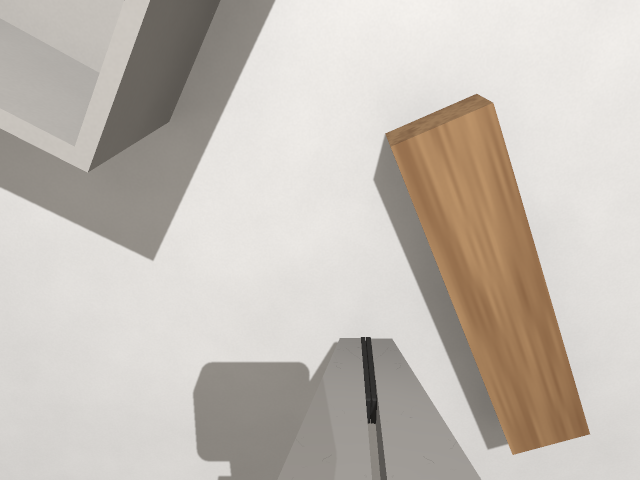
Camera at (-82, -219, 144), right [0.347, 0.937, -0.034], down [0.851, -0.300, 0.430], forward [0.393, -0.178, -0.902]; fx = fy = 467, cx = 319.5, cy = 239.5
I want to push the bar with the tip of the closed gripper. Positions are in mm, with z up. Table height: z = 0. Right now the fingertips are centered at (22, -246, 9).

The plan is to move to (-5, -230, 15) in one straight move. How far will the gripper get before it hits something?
All the way

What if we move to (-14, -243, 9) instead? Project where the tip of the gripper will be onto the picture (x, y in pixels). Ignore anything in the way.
(338, 261)

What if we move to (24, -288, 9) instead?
(259, 380)

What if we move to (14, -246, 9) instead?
(358, 330)
